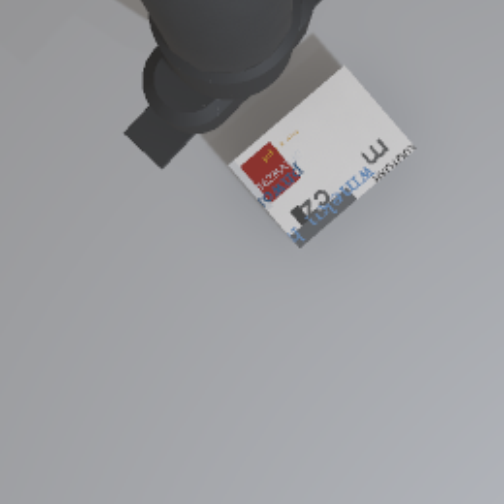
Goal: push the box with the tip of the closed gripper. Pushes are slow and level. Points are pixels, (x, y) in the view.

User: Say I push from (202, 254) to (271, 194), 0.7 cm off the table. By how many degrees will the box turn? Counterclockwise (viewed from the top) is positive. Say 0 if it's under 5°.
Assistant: 0
